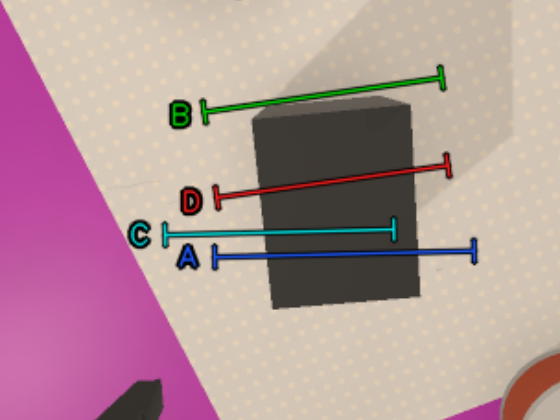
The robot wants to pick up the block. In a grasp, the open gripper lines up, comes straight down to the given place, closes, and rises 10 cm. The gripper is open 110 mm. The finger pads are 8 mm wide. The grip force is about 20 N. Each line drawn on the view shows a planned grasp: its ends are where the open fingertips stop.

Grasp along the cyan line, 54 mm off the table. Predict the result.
A finger hits the block on the way in.
